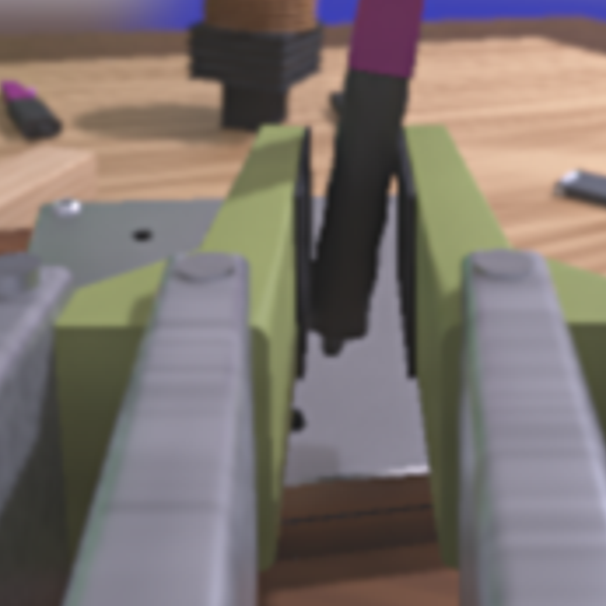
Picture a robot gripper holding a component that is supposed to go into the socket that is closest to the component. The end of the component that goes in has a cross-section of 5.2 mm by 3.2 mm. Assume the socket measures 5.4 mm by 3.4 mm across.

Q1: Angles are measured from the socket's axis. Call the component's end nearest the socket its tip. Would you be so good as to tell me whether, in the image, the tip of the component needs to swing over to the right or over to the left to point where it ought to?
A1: It needs to swing 6° over to the right.

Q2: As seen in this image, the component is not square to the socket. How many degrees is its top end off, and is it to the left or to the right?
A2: 6 degrees, to the right

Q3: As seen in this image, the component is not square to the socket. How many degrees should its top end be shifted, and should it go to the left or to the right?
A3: 6 degrees, to the left

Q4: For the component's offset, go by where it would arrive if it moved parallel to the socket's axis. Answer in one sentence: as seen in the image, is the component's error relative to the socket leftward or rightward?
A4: Its error is rightward.
